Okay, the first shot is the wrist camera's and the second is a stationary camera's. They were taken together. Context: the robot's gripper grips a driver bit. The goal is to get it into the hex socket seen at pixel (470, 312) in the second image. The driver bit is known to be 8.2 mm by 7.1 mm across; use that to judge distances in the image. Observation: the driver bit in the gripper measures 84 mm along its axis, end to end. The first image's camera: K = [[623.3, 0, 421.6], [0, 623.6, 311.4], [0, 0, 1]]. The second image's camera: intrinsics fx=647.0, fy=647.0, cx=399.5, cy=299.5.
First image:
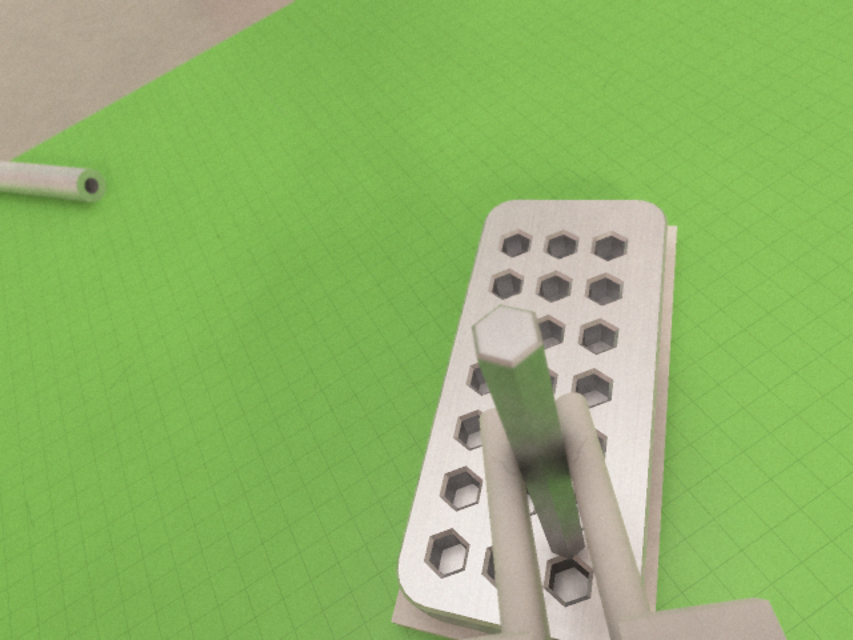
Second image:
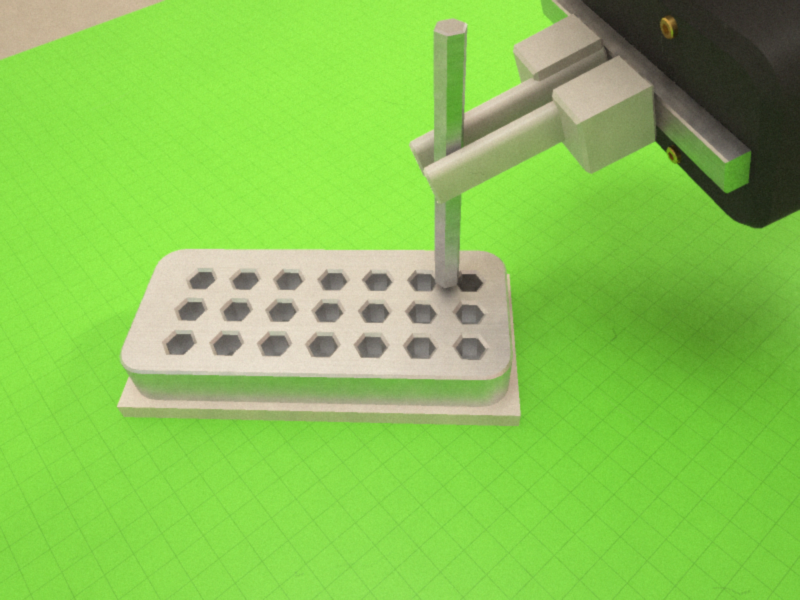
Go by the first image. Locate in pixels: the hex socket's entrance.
(505, 565)
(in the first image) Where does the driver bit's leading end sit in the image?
(566, 540)
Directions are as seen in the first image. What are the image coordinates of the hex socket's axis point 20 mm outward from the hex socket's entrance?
(489, 541)
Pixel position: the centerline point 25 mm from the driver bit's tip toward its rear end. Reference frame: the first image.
(555, 504)
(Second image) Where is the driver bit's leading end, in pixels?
(446, 280)
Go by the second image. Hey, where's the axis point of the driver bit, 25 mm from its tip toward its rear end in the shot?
(447, 222)
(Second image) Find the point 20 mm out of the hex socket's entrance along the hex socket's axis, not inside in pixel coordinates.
(472, 267)
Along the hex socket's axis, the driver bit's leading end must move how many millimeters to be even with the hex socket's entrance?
2 mm
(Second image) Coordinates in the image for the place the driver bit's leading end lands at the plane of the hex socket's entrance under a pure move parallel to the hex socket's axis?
(446, 283)
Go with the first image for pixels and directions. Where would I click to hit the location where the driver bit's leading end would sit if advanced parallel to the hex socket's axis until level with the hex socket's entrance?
(566, 542)
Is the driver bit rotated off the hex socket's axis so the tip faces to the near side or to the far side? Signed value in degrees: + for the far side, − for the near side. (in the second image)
0
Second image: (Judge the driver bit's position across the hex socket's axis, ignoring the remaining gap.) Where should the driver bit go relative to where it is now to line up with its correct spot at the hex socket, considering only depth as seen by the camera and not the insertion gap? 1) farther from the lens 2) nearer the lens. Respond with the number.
2
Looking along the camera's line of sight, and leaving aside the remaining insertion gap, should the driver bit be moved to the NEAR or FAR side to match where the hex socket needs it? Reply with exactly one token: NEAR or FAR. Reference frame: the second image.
NEAR
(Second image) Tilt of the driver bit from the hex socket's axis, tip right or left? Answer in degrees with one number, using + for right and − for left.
0
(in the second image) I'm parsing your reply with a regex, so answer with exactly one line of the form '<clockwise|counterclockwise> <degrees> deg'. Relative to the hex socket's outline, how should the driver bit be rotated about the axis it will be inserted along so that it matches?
clockwise 20 deg
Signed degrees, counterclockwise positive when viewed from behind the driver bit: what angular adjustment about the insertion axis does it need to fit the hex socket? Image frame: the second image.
-20
